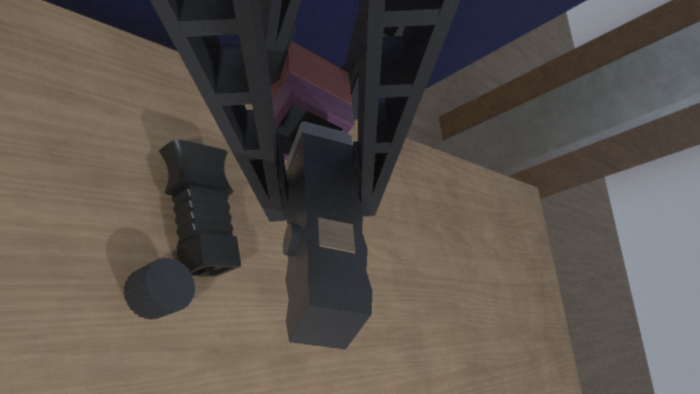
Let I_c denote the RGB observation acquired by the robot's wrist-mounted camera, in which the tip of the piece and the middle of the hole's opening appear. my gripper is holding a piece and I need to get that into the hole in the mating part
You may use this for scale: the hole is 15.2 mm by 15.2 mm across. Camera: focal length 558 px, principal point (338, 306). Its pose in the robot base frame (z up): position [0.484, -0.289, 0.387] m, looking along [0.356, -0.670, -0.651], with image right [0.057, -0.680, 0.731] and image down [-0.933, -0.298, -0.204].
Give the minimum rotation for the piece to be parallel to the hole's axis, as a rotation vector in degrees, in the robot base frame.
[0, 0, 0]

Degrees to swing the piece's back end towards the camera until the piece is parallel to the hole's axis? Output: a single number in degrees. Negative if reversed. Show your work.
Tip at (317, 143)
50 mm back along its center line: (327, 300)
If it were straight, that would be at (327, 300)
The difference has a component of 0.1 px nearer to the camera
At about 2.66 px/mm, that's 0.1 / 2.66 = 0.0 mm
Its back end leans asin(0.0 / 50) = 0° that way
Answer: 0

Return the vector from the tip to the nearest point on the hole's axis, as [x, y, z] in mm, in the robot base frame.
[-0.6, 1.8, -3.2]

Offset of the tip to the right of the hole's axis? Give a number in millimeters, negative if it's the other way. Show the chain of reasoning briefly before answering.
Tip at (317, 143), hole at (303, 137)
Gap along the axis ≈ 3.7 mm
Pushed straight in, it lands at (317, 133)
Its miss has a component of 13.5 px to the right
Scale that way ≈ 3.77 px/mm
Offset = 13.5 / 3.77 = 3.6 mm
Answer: 3.6

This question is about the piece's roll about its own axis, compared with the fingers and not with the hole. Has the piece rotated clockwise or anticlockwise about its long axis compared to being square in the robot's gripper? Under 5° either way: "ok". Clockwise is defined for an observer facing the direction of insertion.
clockwise

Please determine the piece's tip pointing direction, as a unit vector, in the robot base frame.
[0.97, -0.08, -0.24]

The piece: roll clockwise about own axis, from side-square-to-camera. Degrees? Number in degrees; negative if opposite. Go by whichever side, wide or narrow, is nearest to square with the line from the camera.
21

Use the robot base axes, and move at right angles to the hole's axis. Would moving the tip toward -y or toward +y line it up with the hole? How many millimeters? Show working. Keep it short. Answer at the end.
Move to the right ≈ -3.6 mm, along [0.12, -0.69, 0.72]
Move further from the camera ≈ 1.0 mm, along [-0.22, -0.72, -0.66]
y: -3.6 × -0.69 + 1.0 × -0.72 = 1.8 mm
Answer: +y, 1.8 mm

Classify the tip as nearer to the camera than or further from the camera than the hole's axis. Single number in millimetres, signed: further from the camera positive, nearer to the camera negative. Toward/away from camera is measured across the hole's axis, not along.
-1.0

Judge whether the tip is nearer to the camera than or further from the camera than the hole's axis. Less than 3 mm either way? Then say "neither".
neither

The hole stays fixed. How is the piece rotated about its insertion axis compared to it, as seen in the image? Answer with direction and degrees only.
counterclockwise 13 degrees

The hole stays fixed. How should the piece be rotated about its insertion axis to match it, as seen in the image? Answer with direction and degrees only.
clockwise 13 degrees

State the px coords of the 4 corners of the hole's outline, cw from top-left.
(292, 103), (343, 128), (313, 166), (265, 145)

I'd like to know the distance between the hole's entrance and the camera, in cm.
15.5 cm

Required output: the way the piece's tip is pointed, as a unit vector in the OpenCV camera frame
[-0.06, -0.83, 0.55]
